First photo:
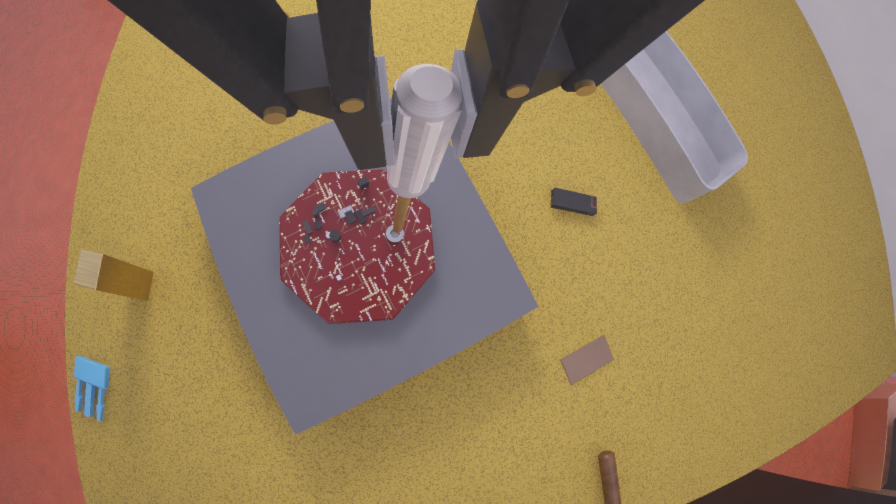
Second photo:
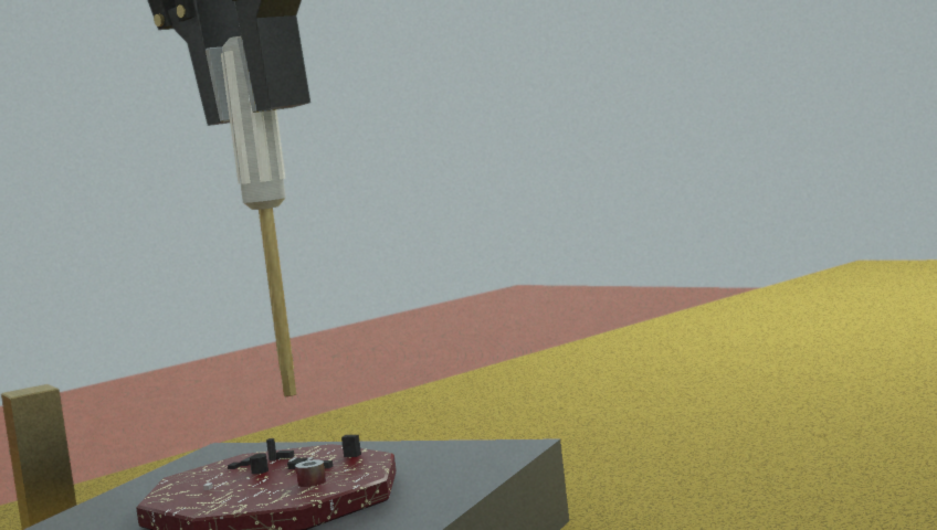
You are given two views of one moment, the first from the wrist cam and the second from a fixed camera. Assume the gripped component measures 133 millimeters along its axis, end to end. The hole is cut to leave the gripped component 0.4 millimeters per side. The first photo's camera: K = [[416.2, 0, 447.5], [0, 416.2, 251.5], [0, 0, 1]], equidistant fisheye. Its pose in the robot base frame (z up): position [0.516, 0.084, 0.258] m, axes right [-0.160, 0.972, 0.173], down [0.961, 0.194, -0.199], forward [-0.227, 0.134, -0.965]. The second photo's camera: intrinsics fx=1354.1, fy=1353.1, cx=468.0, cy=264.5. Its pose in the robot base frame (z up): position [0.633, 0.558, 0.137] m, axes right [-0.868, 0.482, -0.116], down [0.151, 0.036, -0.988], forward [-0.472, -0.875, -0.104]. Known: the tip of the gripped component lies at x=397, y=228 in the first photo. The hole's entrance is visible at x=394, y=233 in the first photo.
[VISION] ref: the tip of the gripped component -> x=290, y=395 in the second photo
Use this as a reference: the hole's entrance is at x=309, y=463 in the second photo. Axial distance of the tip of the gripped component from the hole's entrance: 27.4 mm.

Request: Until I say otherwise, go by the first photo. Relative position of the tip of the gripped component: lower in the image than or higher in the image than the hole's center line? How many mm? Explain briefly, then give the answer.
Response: Tip at x=397, y=228, hole at x=394, y=233
Gap along the axis ≈ 27.4 mm
Pushed straight in, it lands at x=394, y=240
Its miss has a component of 7.2 px down in the image
Scale that way ≈ 1.64 px/mm
Offset = 7.2 / 1.64 = 4.4 mm
Answer: Lower, 4.4 mm
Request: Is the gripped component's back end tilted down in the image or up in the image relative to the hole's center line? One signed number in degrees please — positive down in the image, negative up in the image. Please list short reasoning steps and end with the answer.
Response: Tip at x=397, y=228
50 mm back along its center line: x=404, y=198
If it were straight, that would be at x=404, y=198
The difference has a component of 0.0 px up in the image
At about 2.28 px/mm, that's 0.0 / 2.28 = 0.0 mm
Its back end leans asin(0.0 / 50) = 0° that way
Answer: 0
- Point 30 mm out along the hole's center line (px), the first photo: x=397, y=219
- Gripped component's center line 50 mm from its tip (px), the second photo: x=272, y=263
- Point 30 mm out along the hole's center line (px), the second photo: x=299, y=386
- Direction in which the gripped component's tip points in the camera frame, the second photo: [0.12, 0.99, 0.10]
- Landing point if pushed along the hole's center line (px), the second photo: x=299, y=466
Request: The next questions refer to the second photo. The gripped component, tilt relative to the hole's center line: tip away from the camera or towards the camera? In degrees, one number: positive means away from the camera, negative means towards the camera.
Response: 0
